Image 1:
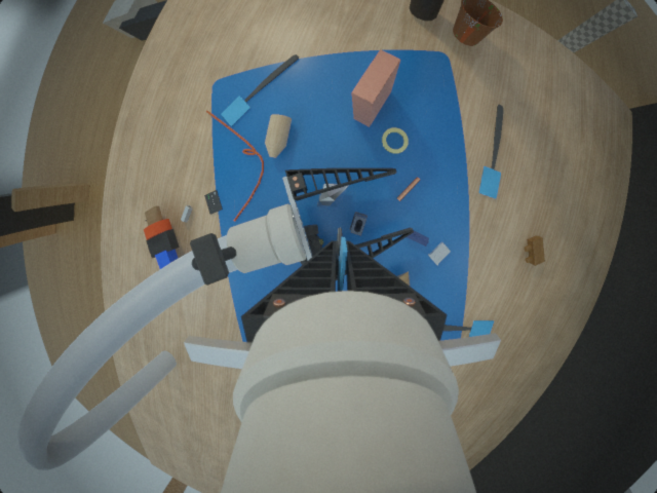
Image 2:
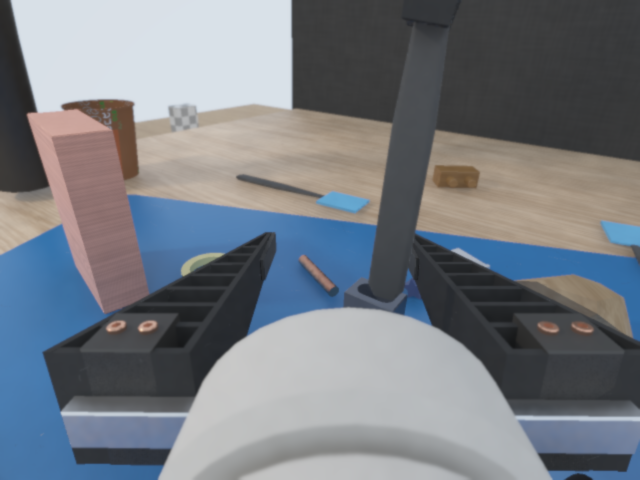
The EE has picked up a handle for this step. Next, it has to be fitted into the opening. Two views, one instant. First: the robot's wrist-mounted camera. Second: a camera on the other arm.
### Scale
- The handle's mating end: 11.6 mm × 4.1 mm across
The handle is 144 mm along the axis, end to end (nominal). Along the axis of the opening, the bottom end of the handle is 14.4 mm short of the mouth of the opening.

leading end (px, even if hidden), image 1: (339, 231)
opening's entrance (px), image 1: (358, 225)
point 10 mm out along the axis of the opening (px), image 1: (358, 227)
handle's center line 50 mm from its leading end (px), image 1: (340, 241)
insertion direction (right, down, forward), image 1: [0.12, -0.20, 0.97]
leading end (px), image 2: (383, 296)
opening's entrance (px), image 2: (376, 292)
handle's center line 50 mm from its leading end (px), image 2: (411, 138)
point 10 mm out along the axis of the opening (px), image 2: (378, 271)
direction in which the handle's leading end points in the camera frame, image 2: [-0.08, 0.91, 0.40]
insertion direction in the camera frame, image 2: [-0.03, 0.88, 0.47]
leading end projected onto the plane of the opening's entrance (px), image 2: (379, 330)
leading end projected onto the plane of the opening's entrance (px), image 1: (340, 230)
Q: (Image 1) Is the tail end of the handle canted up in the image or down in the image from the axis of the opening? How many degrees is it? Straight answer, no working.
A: down, 2°
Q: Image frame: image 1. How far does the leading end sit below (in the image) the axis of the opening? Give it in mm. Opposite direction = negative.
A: 5
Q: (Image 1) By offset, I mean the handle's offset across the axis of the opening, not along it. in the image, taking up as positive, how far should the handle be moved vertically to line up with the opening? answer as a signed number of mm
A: +5 mm
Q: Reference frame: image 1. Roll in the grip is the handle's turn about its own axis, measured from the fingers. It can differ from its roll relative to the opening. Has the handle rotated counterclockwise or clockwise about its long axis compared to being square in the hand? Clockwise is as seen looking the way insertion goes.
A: clockwise
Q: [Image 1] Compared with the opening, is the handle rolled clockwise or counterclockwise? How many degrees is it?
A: counterclockwise, 12°
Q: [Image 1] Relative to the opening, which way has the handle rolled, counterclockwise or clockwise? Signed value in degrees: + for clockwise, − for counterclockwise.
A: -12
